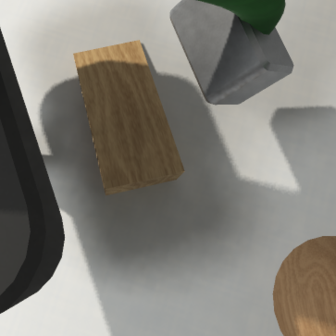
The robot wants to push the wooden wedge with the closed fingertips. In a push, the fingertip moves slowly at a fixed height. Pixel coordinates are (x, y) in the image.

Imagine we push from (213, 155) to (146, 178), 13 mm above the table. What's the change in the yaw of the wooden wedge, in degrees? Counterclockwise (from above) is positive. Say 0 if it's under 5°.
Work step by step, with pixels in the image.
In the image, it goes mostly left.
The center of mass is at (128, 128).
The push's line passes below the center of mass.
Pushing left, below the center of mass, turns it clockwise.
Answer: -25
